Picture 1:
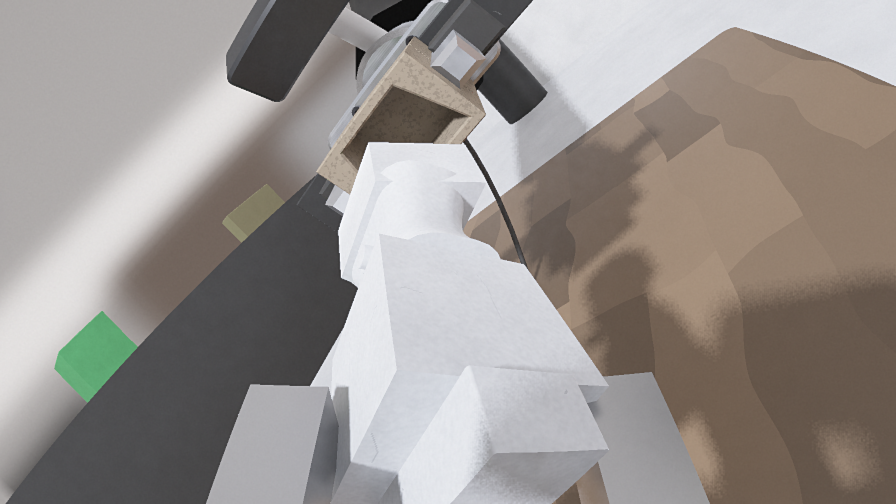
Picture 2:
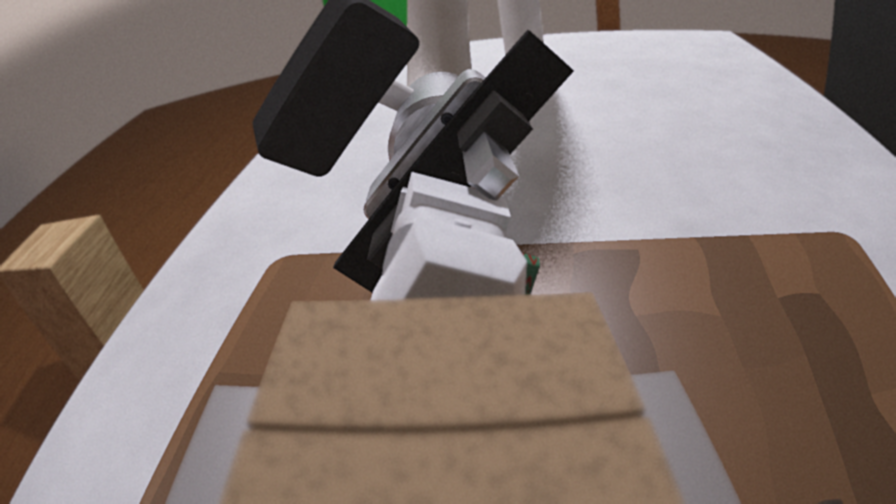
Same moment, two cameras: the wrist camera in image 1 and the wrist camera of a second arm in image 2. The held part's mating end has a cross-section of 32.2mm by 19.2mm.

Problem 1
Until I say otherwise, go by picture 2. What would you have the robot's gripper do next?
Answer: Swing the held part's rear end 14° nearer to the camera, pivoting on its tip. Roll it 17° clockwise, as seen from its rear end. Shift the held part 3.0 mm to the left and 2.2 mm nearer to the camera. Then slide it straight in.
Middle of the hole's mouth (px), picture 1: (398, 143)
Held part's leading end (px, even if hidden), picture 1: (391, 182)
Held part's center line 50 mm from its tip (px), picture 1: (432, 347)
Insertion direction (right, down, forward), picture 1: [-0.02, -0.49, 0.87]
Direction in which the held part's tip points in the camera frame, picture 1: [-0.21, -0.59, 0.78]
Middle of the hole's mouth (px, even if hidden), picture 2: (444, 370)
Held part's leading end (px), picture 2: (459, 308)
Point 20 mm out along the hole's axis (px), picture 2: (441, 293)
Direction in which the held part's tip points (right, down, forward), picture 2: [0.03, 0.27, -0.96]
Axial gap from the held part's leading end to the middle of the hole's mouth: 18.4 mm
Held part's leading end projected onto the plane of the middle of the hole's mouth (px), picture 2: (465, 380)
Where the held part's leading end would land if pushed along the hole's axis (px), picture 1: (397, 157)
